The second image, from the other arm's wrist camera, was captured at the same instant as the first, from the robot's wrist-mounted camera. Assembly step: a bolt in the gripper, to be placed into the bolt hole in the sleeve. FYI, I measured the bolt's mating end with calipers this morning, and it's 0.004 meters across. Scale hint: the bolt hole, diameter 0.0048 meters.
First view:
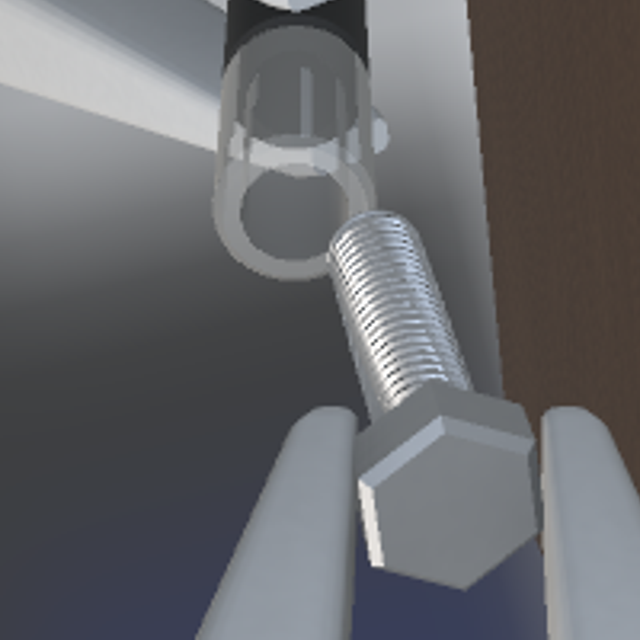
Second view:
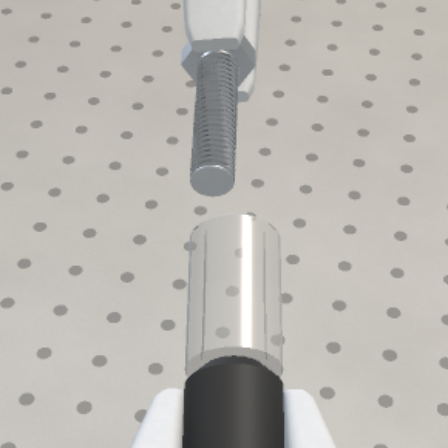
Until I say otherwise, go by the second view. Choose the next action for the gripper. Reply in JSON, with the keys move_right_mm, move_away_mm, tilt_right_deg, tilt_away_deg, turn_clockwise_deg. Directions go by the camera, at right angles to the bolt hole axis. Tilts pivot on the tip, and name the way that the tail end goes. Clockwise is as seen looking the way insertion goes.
{"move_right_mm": 2.0, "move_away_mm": -3.6, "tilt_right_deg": -1, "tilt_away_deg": -7, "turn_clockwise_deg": 0}
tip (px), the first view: (374, 250)
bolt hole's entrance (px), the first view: (294, 212)
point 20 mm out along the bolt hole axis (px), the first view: (292, 479)
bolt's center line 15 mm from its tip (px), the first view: (439, 460)
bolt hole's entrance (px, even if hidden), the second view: (235, 236)
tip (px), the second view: (212, 182)
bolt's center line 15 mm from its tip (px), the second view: (218, 67)
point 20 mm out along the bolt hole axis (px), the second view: (236, 50)
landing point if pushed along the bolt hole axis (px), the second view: (210, 260)
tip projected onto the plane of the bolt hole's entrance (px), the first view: (369, 160)
